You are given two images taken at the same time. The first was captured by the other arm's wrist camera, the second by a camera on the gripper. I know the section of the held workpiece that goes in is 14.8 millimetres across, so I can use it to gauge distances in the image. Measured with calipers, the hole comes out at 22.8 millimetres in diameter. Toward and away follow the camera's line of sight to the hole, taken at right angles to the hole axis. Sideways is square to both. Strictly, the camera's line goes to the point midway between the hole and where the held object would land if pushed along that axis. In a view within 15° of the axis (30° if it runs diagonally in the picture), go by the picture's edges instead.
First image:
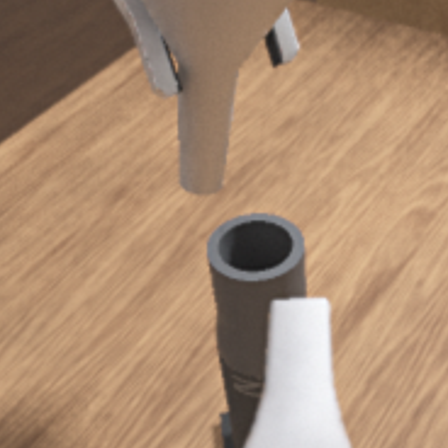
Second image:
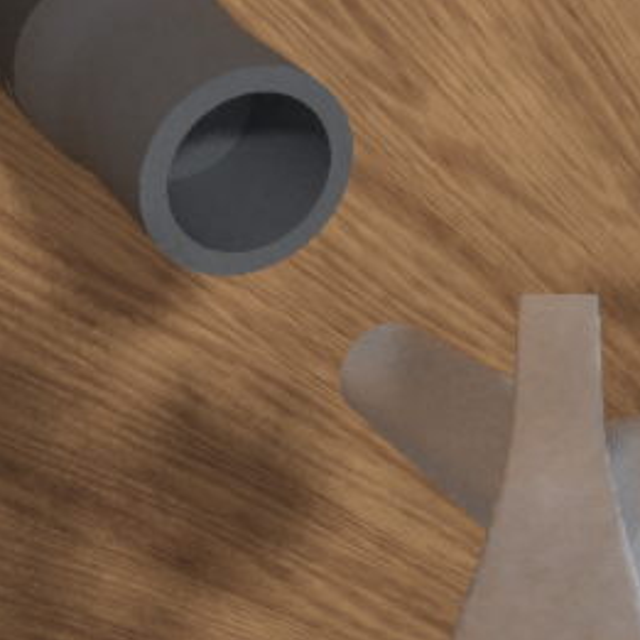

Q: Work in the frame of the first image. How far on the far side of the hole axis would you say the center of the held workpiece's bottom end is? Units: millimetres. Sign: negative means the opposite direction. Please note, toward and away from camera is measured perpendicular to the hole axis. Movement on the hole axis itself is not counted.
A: -4.3
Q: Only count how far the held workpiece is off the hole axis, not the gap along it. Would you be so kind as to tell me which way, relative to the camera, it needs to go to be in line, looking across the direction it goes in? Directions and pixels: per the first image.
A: Away from the camera
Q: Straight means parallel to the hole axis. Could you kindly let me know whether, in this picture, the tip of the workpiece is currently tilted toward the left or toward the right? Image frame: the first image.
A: The tip is tilted toward the left.
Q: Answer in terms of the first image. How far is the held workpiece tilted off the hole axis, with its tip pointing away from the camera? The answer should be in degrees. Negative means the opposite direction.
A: -2.6
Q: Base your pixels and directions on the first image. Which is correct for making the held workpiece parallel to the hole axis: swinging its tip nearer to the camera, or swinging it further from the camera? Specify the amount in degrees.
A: Further, 2.6°
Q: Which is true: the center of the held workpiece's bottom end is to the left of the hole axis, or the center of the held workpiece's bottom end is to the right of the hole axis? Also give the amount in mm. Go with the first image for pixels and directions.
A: Left, 13.0 mm
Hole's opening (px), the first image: (255, 245)
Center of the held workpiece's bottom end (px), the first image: (200, 182)
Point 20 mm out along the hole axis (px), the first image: (250, 194)
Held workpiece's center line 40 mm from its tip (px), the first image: (209, 42)
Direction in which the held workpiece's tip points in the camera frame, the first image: [-0.14, 0.72, 0.68]
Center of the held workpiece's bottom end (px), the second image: (384, 369)
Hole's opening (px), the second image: (252, 173)
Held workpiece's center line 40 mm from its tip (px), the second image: (602, 521)
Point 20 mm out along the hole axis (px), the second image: (328, 240)
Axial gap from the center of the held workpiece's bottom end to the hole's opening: 29.7 mm
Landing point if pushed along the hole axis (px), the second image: (270, 259)
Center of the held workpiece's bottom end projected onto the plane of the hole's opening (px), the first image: (213, 260)
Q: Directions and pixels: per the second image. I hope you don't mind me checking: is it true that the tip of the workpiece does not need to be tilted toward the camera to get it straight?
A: No
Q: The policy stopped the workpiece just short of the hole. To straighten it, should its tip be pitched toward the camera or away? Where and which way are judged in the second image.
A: Its tip should be pitched toward the camera.
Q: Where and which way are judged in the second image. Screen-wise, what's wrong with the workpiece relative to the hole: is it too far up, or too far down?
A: It's too far down on the screen.
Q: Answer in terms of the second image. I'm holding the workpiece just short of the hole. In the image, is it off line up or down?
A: down
